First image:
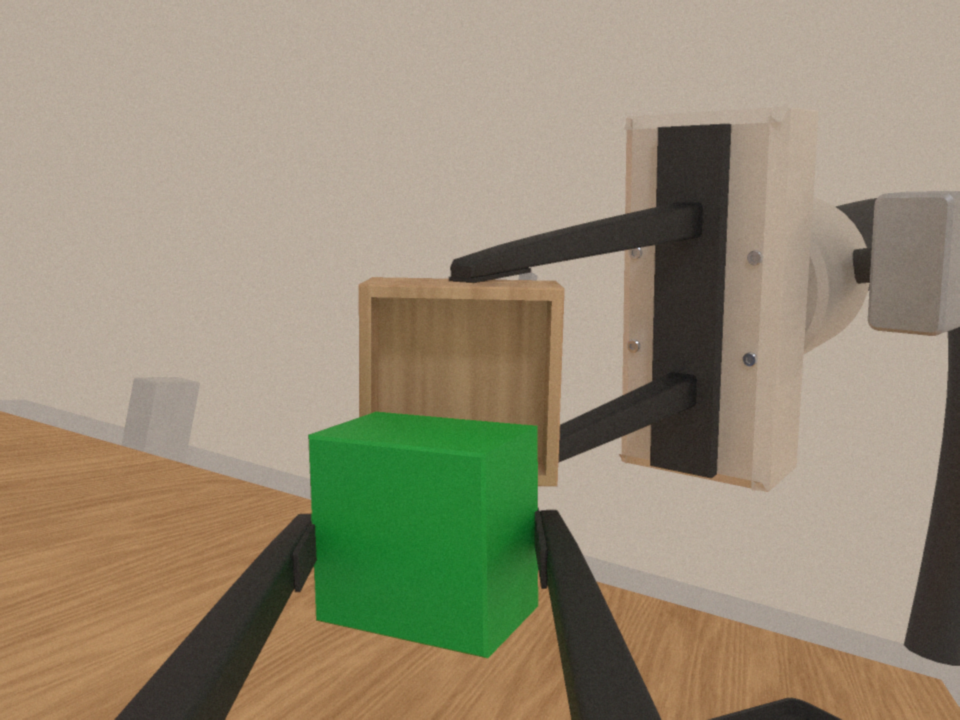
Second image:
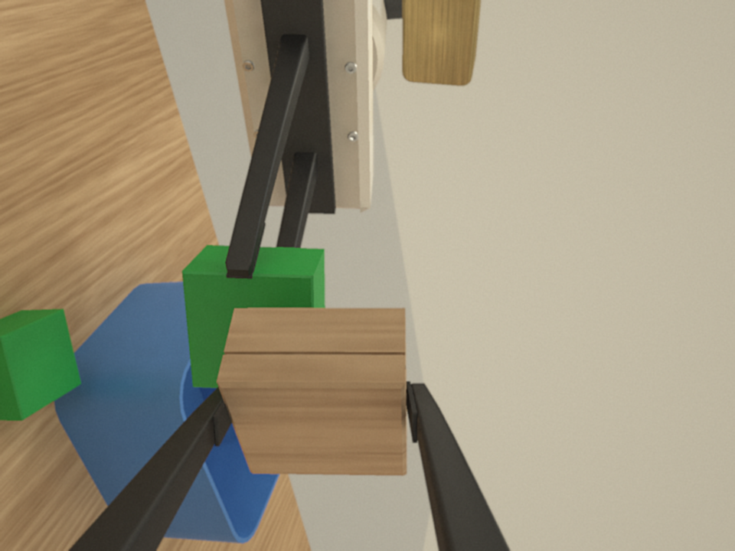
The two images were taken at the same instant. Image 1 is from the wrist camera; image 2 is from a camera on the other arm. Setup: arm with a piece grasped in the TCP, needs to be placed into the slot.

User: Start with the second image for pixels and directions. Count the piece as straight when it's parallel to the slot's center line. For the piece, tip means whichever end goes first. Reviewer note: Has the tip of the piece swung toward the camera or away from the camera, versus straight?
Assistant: The tip has swung 25° toward the camera.
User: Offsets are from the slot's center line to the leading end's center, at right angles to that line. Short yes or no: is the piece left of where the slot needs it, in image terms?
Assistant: Yes
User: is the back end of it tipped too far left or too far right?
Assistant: right
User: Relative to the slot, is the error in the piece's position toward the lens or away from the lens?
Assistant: Away from the lens
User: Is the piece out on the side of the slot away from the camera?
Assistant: Yes
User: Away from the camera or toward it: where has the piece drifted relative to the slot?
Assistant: Away from it
